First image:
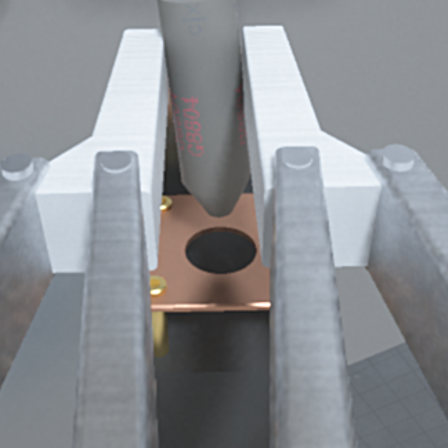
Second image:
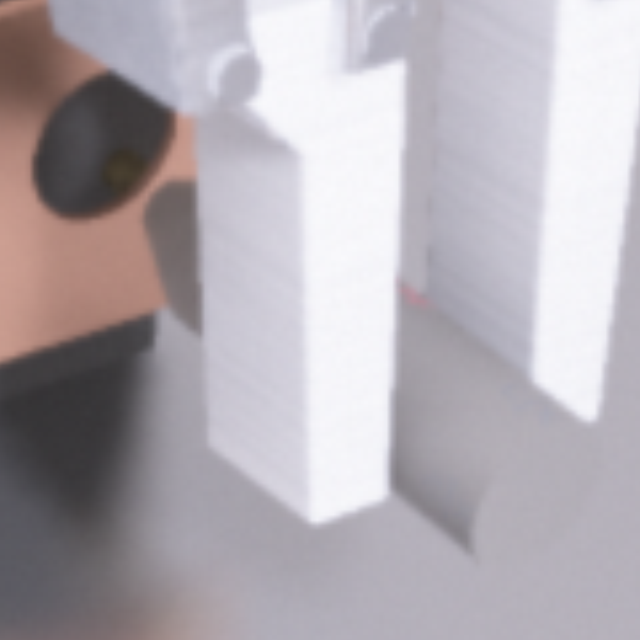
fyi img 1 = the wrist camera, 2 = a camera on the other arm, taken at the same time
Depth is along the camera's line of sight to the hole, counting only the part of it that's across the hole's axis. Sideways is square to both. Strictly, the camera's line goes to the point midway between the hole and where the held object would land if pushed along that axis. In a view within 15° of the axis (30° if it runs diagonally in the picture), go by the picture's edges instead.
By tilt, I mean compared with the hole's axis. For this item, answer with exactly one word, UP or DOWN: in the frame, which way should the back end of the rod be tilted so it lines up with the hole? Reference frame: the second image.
DOWN
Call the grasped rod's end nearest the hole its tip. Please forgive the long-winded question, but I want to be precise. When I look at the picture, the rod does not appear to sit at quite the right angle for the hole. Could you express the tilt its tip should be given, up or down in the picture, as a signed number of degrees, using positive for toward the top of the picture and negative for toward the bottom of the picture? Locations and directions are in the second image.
+3°
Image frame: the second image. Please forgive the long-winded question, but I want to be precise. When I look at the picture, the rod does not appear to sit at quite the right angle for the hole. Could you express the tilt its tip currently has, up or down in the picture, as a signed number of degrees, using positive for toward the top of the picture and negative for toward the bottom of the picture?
-3°
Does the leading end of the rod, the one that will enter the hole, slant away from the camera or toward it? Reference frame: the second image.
toward
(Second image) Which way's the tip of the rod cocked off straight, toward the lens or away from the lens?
Toward
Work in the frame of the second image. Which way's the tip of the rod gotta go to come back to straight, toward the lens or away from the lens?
Away
